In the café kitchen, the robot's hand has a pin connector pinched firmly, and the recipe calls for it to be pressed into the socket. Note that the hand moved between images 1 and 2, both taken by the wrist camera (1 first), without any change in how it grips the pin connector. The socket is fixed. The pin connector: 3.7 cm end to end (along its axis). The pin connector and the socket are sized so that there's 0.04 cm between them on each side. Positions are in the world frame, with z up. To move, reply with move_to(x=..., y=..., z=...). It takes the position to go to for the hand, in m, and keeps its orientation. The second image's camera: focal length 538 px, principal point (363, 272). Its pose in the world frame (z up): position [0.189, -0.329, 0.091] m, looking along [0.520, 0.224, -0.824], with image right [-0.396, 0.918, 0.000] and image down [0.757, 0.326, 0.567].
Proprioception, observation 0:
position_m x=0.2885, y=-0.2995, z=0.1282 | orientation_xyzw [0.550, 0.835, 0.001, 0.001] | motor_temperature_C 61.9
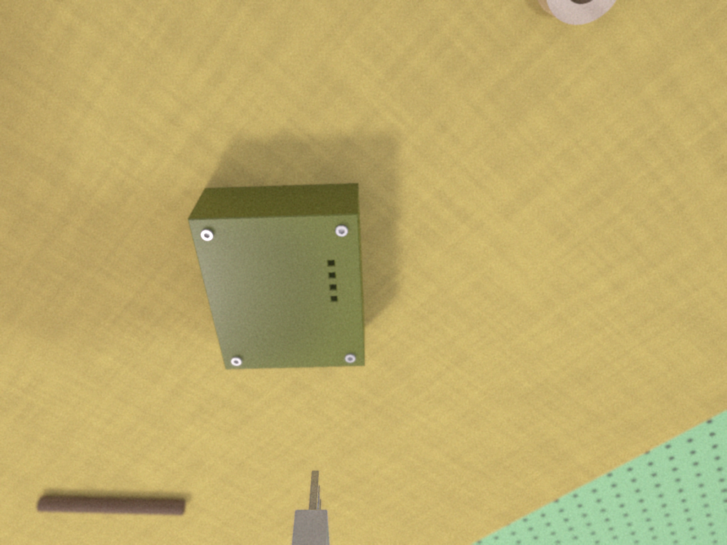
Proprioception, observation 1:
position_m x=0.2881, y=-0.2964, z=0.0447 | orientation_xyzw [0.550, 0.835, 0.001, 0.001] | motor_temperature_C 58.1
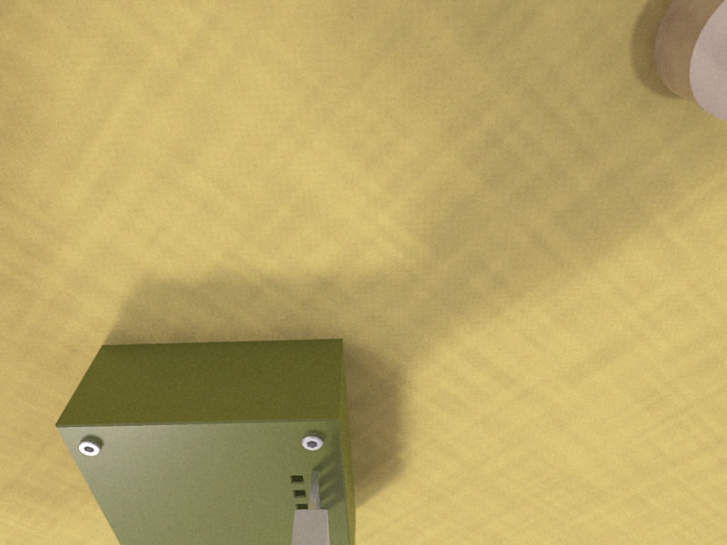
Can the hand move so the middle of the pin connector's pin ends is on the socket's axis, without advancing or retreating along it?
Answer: move_to(x=0.2922, y=-0.2986, z=0.0447)
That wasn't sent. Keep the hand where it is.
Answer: move_to(x=0.2881, y=-0.2964, z=0.0447)
